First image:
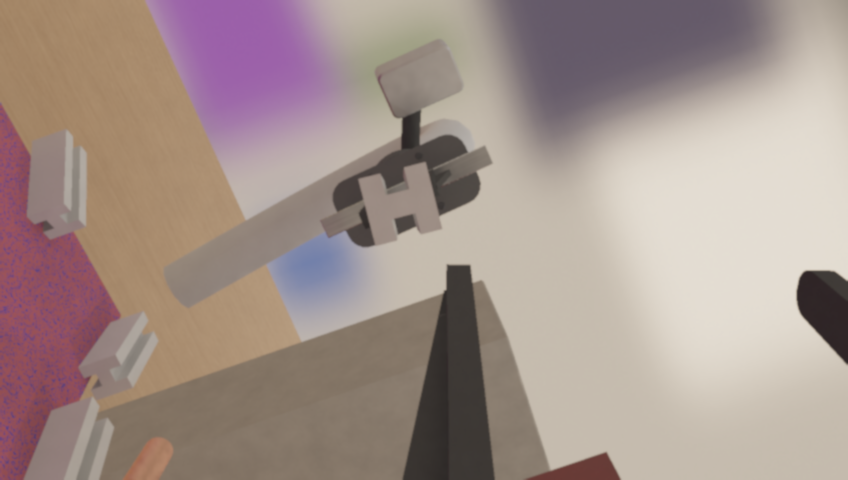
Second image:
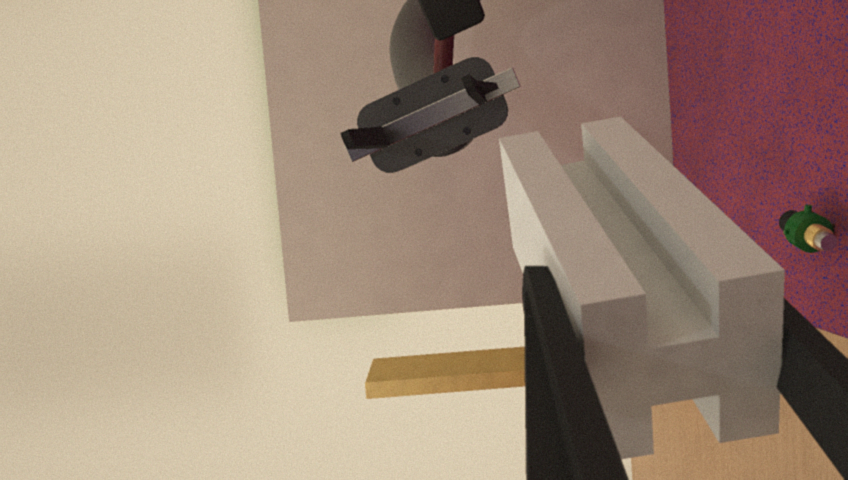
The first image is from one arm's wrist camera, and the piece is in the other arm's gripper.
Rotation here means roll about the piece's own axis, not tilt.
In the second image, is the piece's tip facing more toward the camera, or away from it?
Away
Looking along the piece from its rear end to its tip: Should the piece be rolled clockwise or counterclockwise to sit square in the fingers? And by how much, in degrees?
10° clockwise
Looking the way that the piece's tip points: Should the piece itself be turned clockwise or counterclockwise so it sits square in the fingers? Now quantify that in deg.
10° clockwise
